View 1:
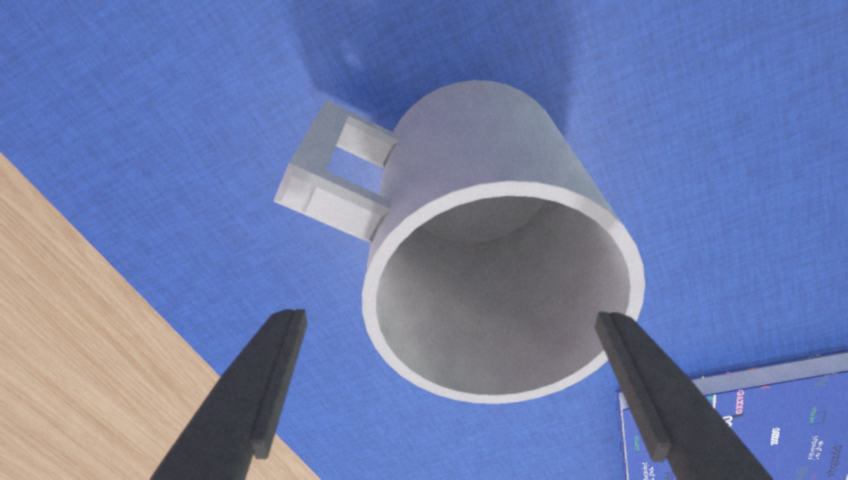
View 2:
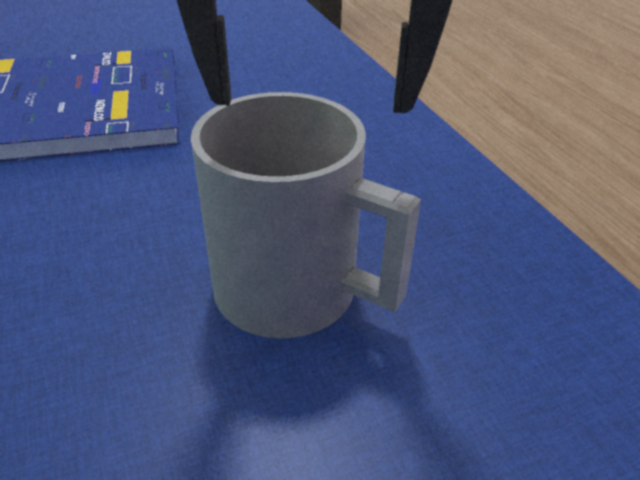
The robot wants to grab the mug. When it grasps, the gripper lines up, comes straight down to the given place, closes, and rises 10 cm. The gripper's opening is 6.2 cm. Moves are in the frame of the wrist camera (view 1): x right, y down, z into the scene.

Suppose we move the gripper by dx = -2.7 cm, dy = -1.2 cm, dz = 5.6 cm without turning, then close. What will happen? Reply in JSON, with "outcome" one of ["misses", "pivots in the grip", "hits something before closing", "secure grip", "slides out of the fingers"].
{"outcome": "secure grip"}

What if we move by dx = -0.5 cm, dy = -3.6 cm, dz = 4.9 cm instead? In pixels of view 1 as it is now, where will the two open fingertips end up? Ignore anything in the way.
[326, 176] and [524, 178]

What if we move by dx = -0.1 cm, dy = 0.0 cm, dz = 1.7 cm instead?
[320, 305] and [569, 308]

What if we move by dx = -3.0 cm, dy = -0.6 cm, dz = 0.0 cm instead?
[164, 287] and [453, 290]

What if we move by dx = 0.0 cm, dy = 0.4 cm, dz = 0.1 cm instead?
[308, 332] and [593, 334]

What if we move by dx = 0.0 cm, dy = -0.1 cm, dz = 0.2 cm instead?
[308, 311] and [592, 313]

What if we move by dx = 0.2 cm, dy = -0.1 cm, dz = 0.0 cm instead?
[315, 313] and [603, 316]
